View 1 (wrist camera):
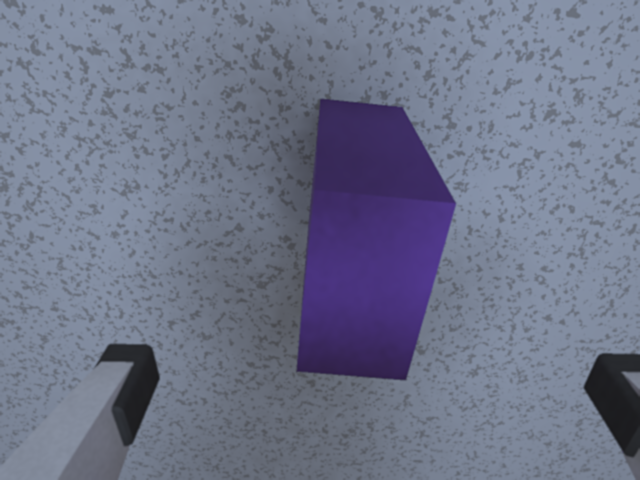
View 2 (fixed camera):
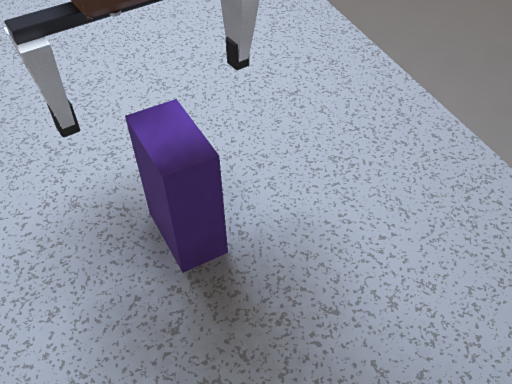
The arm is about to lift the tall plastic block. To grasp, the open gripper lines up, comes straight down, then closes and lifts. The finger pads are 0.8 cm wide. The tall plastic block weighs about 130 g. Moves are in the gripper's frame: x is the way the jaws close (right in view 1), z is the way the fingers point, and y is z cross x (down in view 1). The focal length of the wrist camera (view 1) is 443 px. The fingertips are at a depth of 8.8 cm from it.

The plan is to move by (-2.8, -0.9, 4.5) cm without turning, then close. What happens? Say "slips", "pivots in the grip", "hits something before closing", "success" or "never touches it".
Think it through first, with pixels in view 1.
Open fingertips: (103, 214) and (413, 219)
Their height above the table: 6.3 cm
Way in: a finger hits the tall plastic block at (434, 242).
Answer: hits something before closing
